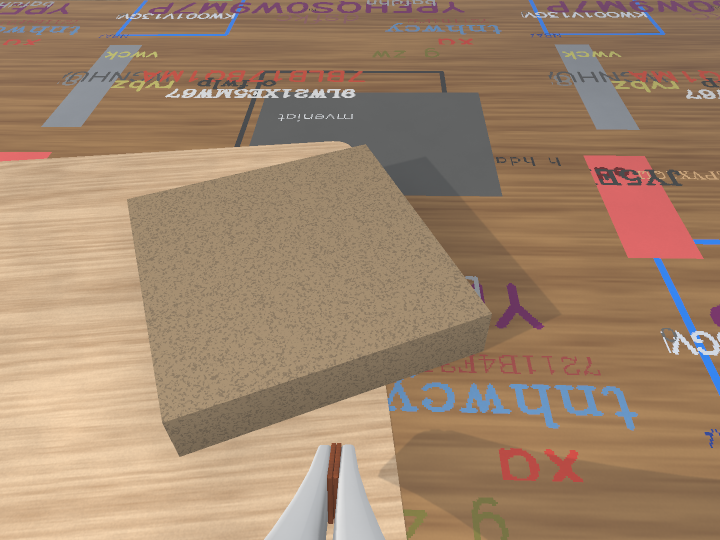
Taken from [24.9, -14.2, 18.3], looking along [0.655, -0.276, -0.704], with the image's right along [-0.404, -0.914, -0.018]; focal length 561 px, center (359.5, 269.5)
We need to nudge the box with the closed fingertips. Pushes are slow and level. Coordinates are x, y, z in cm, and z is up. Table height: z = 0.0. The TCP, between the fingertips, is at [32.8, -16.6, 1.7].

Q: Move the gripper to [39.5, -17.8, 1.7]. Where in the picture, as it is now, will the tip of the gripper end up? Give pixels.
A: [301, 305]

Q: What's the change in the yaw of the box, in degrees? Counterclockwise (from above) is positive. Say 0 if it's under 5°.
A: 0
